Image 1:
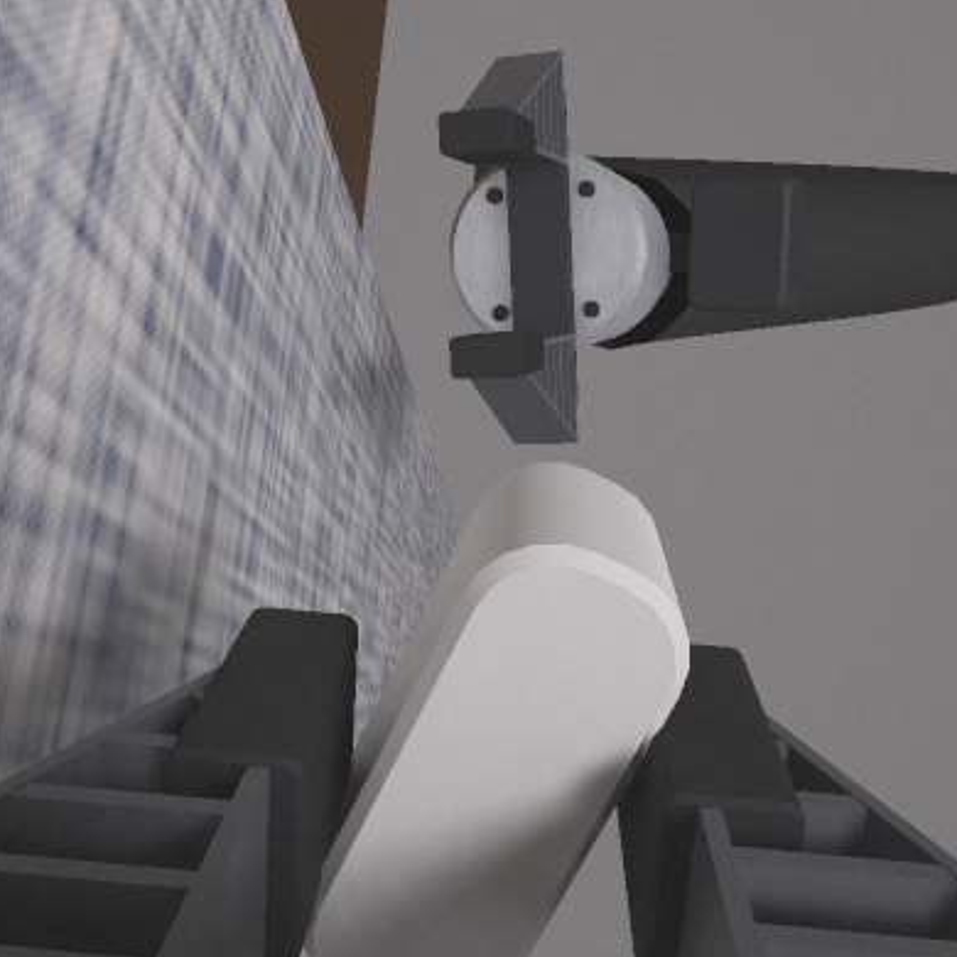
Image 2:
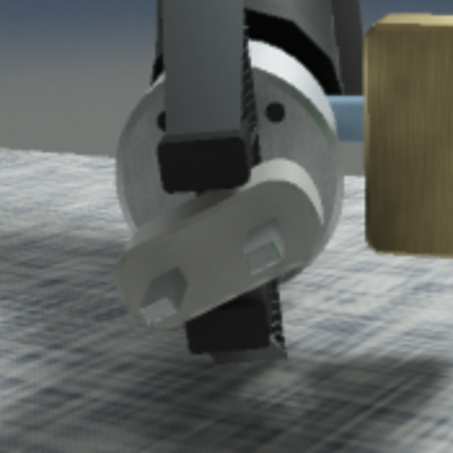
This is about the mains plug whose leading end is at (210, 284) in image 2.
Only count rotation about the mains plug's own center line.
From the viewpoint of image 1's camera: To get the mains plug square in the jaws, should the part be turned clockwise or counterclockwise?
counterclockwise
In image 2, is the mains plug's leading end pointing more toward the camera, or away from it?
toward
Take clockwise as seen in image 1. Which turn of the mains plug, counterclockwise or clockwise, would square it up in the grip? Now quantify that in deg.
21.5° counterclockwise
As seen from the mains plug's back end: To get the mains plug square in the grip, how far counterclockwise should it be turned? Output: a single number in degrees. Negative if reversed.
21.5
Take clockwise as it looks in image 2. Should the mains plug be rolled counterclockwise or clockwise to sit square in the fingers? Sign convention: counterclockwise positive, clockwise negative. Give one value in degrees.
-21.5
